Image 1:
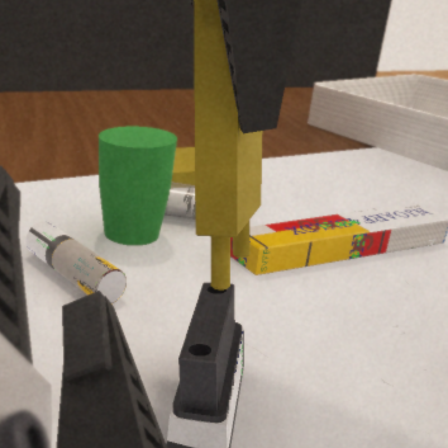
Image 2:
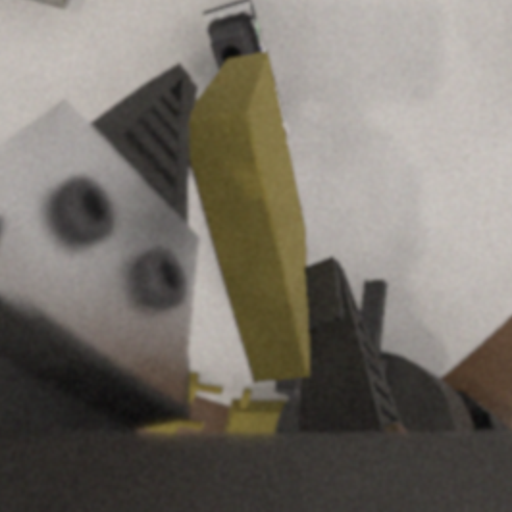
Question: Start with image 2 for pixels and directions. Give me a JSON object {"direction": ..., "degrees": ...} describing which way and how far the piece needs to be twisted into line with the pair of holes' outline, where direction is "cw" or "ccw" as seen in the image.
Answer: {"direction": "ccw", "degrees": 3}

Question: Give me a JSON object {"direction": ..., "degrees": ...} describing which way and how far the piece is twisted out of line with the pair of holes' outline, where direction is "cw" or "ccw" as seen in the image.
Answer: {"direction": "cw", "degrees": 3}

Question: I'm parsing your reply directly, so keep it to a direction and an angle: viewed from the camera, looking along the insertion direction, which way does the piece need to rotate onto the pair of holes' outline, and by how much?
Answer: counterclockwise 3°

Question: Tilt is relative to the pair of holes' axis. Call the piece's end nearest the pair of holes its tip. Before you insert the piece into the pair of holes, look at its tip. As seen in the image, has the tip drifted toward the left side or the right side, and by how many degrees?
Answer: The right side, 4 degrees

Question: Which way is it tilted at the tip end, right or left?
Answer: right

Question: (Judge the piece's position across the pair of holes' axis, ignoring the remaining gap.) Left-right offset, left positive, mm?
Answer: -6 mm

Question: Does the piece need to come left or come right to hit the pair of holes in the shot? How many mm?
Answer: Left, 6 mm

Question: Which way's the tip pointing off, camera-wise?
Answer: Away from the camera.

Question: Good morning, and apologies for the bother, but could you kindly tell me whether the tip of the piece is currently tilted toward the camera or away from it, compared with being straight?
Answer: Away

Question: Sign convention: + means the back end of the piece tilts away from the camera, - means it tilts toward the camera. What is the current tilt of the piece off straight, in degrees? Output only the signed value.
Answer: -11

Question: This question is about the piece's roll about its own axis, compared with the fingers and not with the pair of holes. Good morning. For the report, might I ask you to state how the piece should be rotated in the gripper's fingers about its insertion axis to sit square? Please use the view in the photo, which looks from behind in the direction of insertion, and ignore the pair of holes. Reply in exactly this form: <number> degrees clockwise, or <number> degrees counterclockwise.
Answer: 20 degrees counterclockwise
